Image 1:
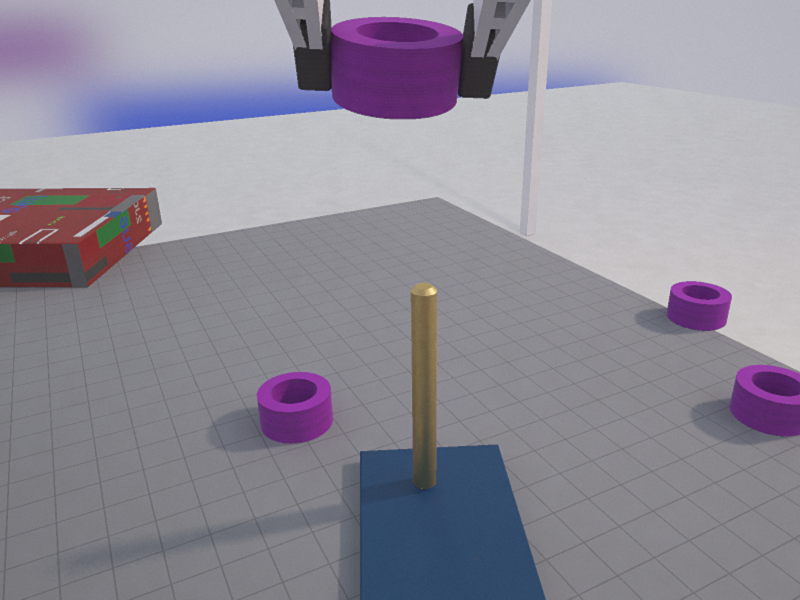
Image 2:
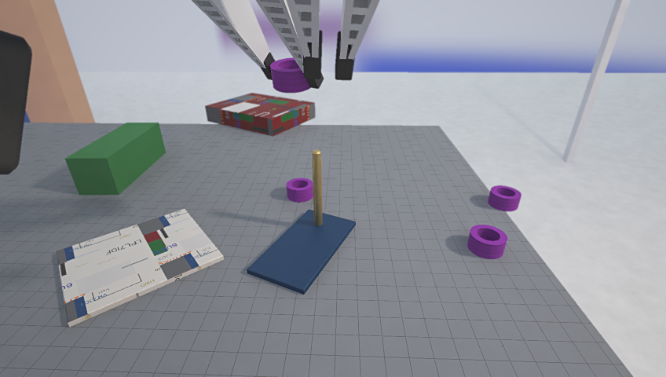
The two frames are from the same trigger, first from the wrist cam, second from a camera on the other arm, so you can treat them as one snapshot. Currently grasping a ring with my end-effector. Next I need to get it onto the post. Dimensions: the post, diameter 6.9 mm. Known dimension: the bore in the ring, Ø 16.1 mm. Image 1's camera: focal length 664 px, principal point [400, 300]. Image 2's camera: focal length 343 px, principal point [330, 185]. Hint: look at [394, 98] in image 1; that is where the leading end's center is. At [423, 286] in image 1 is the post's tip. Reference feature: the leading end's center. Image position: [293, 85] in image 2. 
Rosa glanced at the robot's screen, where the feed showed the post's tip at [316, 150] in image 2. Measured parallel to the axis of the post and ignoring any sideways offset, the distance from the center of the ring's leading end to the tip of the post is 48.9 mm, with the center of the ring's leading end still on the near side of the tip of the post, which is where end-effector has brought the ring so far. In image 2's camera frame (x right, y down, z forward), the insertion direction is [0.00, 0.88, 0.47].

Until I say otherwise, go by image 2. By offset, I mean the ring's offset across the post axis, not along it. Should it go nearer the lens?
No
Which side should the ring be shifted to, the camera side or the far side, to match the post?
The far side, 9.5 mm.
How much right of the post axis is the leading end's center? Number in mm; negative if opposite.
-13.9
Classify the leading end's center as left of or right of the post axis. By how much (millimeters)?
13.9 mm left
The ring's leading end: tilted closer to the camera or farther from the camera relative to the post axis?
Farther
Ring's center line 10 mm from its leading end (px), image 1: [396, 47]
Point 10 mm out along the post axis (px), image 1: [423, 249]
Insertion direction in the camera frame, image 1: [0.02, 0.91, 0.42]
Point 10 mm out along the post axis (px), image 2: [316, 137]
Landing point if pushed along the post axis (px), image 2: [297, 156]
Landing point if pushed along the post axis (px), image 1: [399, 313]
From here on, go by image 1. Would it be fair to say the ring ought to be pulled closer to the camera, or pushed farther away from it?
pushed
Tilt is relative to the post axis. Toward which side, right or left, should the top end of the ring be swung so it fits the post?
left
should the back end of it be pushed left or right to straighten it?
left
